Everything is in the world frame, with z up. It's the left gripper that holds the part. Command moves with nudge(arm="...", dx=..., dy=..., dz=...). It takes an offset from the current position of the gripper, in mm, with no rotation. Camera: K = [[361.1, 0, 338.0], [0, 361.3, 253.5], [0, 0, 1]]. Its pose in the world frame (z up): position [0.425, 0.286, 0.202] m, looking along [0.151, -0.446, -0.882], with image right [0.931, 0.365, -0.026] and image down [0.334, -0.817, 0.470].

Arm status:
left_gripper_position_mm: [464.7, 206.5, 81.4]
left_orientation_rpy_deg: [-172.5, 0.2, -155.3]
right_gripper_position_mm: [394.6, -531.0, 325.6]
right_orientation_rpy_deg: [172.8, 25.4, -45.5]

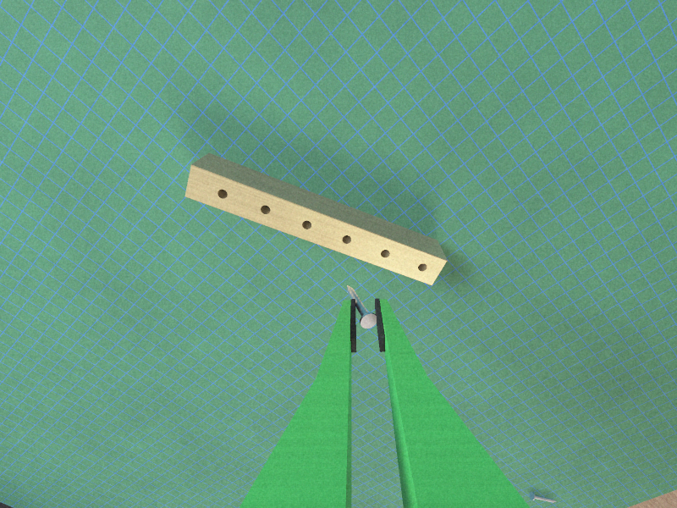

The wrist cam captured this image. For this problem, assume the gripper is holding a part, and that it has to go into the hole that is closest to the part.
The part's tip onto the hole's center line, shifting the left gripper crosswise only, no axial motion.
nudge(arm="left", dx=-1.7, dy=3.1, dz=0.0)
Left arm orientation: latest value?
[-172.5, 0.2, -155.3]
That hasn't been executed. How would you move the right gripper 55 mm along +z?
nudge(arm="right", dx=0.0, dy=0.0, dz=55.0)
